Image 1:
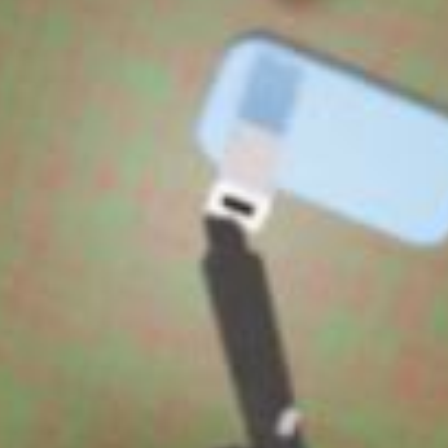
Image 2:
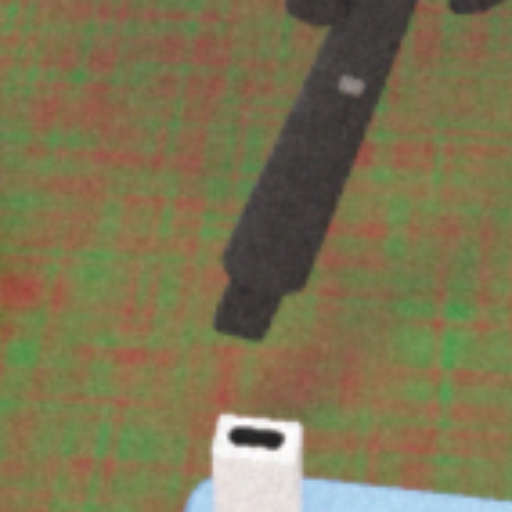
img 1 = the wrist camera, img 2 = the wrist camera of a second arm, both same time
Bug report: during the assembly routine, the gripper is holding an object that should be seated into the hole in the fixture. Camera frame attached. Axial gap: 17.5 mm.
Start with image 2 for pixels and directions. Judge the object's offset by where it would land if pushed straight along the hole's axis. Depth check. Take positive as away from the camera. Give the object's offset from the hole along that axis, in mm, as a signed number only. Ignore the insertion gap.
+4.2
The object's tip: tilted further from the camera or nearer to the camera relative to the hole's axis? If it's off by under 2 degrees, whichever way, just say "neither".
Further
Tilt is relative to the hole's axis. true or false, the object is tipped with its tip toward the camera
false
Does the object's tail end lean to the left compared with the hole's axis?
No
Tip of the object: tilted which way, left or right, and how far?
15.7° to the left
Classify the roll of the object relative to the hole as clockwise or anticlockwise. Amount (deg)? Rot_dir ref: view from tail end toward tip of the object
Anticlockwise, 3.9 degrees
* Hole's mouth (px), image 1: (238, 205)
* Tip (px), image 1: (222, 221)
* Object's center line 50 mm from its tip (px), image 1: (267, 404)
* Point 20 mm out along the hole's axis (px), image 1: (226, 249)
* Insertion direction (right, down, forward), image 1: [-0.04, -0.33, 0.94]
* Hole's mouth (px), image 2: (256, 437)
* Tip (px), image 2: (238, 328)
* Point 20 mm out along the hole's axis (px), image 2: (252, 339)
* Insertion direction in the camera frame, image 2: [0.05, 0.71, 0.71]
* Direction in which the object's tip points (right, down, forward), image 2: [-0.23, 0.61, 0.76]
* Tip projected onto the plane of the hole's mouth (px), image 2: (242, 414)
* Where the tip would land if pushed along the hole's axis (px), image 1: (233, 184)
